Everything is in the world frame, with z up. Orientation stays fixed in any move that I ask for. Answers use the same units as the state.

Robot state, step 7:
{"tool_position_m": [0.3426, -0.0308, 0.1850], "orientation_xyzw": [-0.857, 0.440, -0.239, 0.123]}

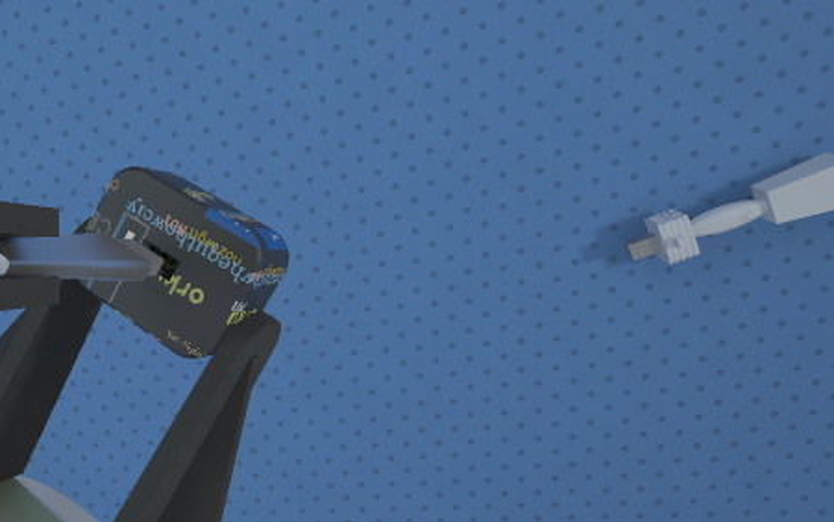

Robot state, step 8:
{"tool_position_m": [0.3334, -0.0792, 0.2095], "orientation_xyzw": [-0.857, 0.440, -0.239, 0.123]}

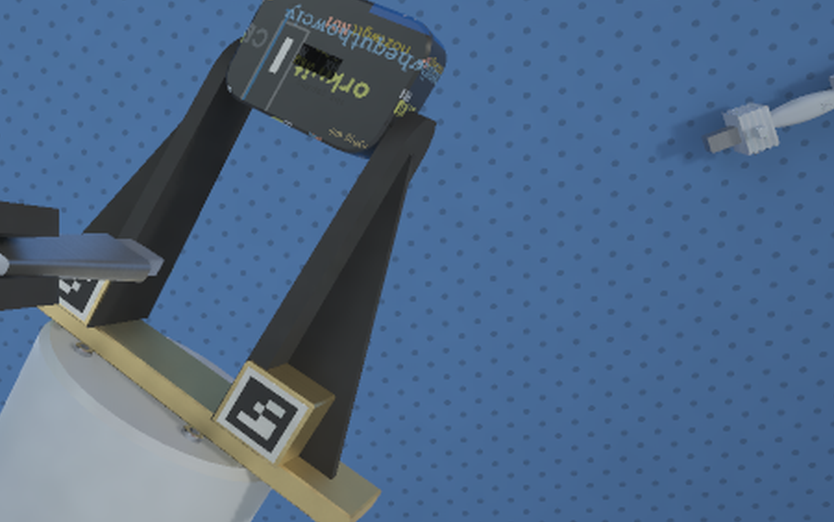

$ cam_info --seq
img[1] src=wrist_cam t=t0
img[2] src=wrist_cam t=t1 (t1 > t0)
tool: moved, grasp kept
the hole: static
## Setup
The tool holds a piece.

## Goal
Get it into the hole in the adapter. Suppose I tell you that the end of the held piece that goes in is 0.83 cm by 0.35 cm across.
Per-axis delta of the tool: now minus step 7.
[-0.0092, -0.0484, 0.0245]

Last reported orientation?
[-0.857, 0.440, -0.239, 0.123]

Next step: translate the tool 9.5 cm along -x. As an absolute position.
[0.2384, -0.0792, 0.2095]
